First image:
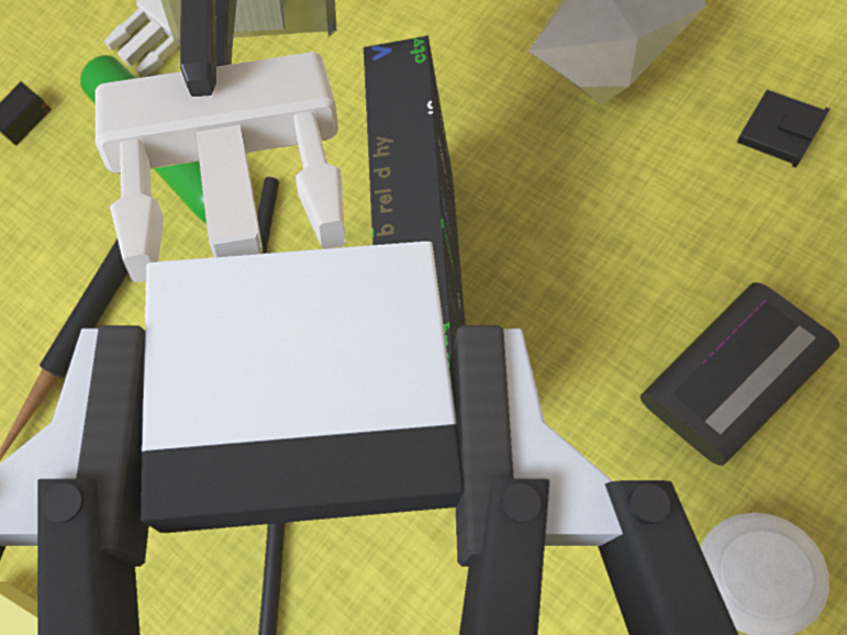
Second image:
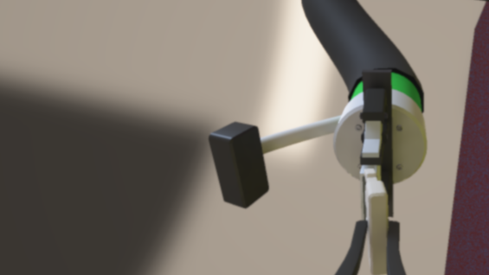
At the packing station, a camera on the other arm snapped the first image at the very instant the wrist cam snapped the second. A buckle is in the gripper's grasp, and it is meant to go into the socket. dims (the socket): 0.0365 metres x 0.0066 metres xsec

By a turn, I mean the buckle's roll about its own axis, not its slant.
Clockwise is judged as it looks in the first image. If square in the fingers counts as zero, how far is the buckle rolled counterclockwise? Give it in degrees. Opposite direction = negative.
-1

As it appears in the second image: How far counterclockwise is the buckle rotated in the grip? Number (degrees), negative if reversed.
1
